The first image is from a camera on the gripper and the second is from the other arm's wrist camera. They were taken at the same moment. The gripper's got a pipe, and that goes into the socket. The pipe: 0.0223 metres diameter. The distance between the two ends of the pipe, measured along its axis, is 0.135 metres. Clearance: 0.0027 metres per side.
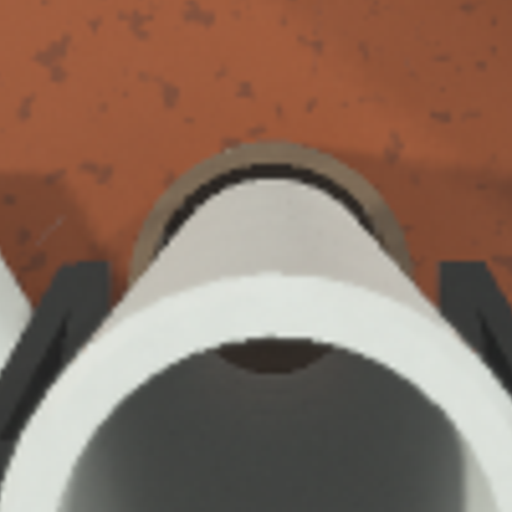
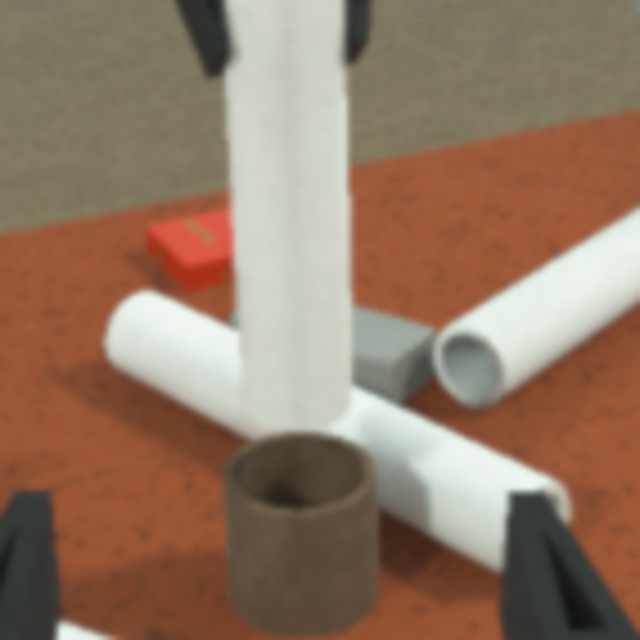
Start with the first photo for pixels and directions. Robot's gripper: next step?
It's lined up and straight, so slide it straight in.

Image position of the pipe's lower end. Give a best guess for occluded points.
[271, 287]

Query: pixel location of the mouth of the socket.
[271, 287]

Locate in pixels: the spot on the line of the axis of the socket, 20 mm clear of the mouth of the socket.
[270, 303]

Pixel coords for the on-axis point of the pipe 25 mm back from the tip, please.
[272, 309]

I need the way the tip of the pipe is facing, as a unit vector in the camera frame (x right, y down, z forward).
[0.01, 0.13, 0.99]

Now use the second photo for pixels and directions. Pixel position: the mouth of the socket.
[299, 471]

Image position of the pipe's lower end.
[297, 402]

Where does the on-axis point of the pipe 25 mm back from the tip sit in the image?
[293, 289]

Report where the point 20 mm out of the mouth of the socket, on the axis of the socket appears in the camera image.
[296, 385]

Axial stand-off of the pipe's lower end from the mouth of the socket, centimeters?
1.71 cm

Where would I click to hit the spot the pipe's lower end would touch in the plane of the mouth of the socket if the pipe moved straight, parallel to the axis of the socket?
[300, 475]

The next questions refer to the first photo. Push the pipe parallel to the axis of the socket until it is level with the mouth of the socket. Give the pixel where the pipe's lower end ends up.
[272, 275]

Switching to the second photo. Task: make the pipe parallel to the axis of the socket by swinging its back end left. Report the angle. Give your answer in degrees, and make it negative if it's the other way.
0

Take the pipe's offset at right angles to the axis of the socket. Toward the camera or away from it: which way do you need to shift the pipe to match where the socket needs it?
Away
